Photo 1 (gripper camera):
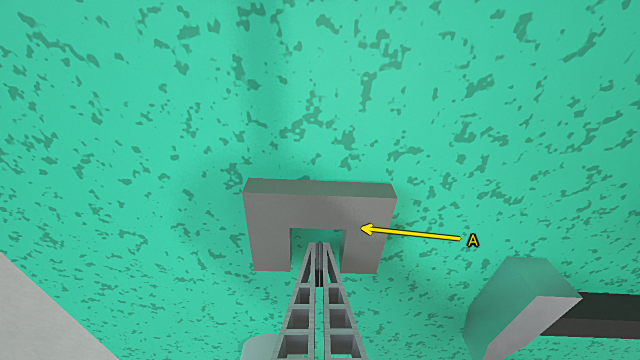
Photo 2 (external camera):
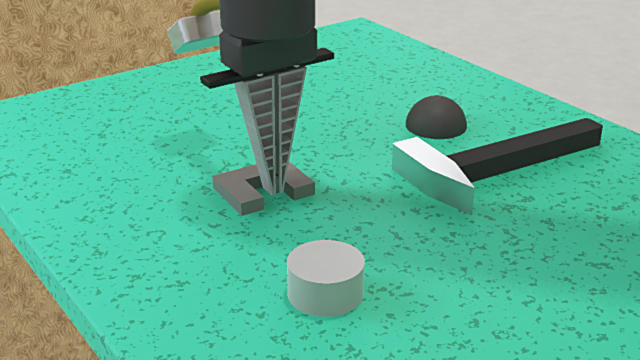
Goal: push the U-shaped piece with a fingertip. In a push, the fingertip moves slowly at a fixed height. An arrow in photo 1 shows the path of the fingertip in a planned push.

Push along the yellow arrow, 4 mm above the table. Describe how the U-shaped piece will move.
It slides along with almost no turn.
